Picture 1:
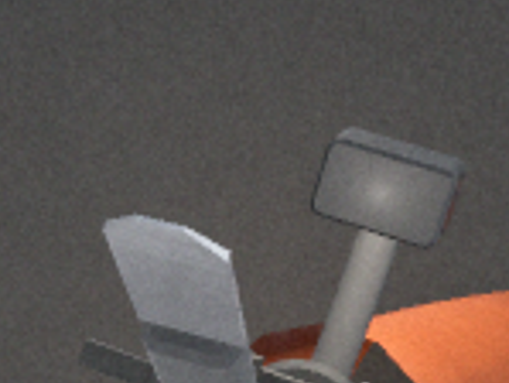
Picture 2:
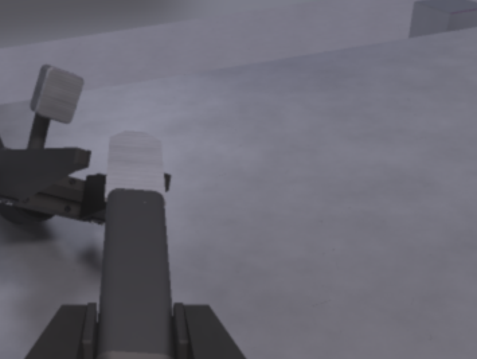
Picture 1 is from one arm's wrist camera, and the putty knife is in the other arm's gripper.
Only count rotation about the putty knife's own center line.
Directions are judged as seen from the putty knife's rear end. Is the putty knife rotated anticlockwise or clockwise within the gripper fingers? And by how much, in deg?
Clockwise, 5°
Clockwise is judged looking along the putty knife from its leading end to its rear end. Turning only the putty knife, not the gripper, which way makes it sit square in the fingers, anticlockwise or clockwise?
Clockwise
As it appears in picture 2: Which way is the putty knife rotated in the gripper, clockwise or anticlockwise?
Clockwise
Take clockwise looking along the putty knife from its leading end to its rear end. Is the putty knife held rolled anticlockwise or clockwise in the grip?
Anticlockwise
